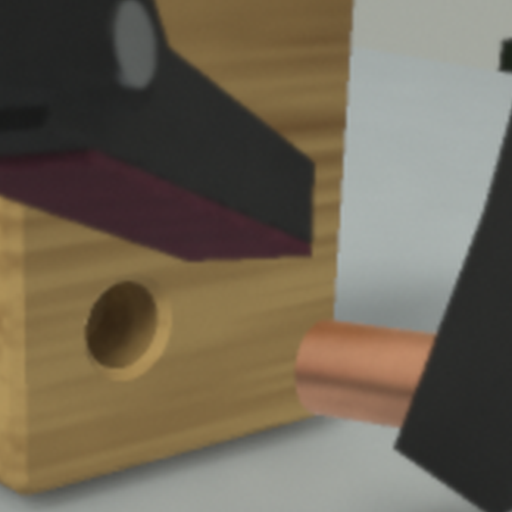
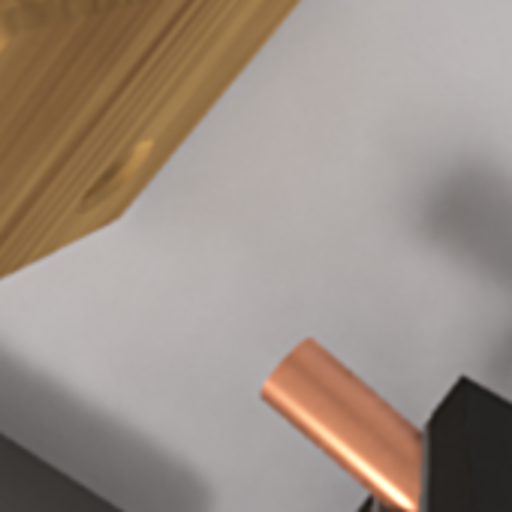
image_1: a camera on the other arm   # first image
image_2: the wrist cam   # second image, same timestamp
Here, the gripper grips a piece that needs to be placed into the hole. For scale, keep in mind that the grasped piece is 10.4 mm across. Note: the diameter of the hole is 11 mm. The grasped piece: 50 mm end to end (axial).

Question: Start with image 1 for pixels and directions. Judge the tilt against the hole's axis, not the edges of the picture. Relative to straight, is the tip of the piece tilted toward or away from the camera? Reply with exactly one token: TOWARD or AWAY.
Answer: TOWARD
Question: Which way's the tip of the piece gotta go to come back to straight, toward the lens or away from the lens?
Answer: Away
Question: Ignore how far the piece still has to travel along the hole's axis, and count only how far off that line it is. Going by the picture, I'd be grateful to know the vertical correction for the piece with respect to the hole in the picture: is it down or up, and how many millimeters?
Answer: Down, 4.0 mm
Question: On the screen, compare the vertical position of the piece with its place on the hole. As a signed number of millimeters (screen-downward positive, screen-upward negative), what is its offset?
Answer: -4.0 mm
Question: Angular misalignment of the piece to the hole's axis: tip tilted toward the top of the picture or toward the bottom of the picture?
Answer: down
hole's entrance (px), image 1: [128, 328]
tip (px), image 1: [323, 367]
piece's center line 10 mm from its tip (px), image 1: [400, 378]
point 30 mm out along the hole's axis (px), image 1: [298, 396]
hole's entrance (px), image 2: [114, 177]
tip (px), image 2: [286, 367]
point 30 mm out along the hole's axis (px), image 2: [279, 350]
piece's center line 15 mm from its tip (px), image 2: [374, 443]
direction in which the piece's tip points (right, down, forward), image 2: [-0.76, -0.65, 0.03]
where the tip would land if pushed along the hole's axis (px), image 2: [105, 177]
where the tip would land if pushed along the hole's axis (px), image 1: [137, 295]
